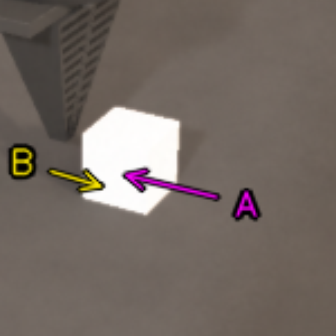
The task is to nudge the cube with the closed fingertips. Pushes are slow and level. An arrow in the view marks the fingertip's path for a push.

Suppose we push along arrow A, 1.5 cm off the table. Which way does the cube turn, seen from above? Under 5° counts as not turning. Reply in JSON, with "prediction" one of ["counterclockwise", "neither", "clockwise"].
{"prediction": "clockwise"}
